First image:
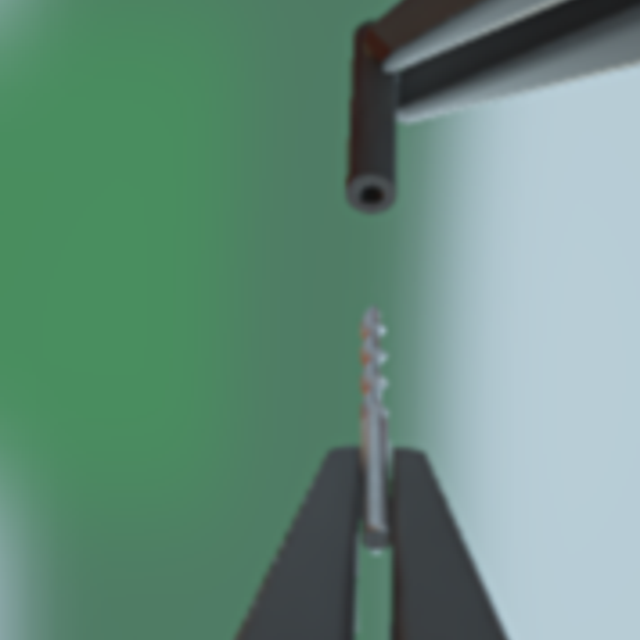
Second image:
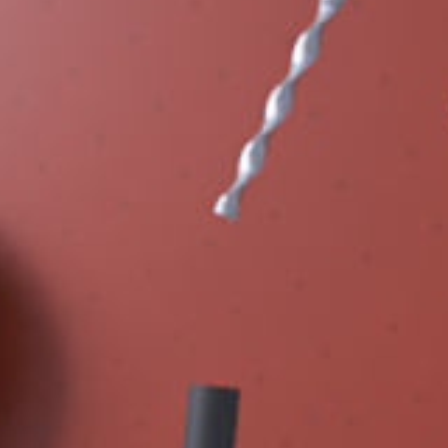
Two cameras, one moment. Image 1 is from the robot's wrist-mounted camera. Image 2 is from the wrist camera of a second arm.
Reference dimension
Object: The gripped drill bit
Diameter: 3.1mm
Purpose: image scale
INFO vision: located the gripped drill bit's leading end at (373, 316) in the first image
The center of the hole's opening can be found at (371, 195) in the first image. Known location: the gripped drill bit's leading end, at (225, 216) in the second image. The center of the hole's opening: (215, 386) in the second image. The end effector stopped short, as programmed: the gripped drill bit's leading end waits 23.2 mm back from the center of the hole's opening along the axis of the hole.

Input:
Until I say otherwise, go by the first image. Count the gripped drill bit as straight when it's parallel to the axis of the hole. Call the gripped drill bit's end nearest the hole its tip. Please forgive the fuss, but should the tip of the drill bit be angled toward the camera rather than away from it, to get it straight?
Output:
Yes
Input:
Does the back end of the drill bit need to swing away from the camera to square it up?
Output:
Yes
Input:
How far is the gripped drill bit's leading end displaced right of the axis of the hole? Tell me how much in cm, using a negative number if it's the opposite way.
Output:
0.07
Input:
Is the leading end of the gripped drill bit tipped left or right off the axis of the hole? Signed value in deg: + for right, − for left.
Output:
-1
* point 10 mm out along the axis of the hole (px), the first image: (369, 243)
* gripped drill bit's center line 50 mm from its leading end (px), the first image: (376, 513)
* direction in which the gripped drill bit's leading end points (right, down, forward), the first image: [0.01, -0.44, 0.90]
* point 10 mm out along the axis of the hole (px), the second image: (221, 313)
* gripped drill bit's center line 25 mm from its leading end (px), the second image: (310, 45)
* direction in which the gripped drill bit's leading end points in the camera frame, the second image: [-0.45, 0.88, 0.14]
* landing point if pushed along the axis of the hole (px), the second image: (209, 385)
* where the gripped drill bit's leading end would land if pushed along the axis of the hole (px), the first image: (376, 198)
